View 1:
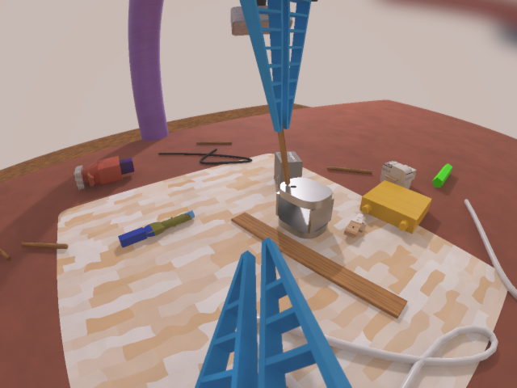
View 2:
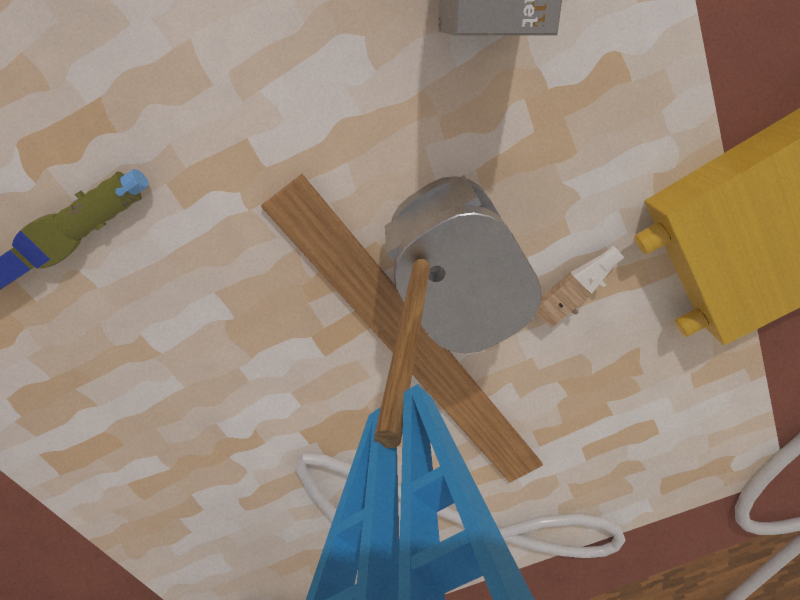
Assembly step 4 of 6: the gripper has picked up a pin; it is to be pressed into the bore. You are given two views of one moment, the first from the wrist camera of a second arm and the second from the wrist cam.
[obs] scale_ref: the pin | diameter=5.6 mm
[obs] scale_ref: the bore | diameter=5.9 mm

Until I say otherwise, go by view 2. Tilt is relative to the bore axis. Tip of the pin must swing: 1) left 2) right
1
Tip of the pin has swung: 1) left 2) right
2
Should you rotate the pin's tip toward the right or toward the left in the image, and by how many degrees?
Toward the left, 11.8°
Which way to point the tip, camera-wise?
Away from the camera.
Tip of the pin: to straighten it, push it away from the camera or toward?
Away
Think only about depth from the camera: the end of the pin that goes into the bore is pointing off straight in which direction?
Toward the camera
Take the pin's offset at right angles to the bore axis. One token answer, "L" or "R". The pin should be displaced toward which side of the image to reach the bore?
R
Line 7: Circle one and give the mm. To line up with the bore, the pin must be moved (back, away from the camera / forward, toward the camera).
Back, away from the camera, 5.1 mm
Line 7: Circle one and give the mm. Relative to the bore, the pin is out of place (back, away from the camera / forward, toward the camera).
Forward, toward the camera, 5.1 mm
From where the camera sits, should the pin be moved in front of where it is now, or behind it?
behind
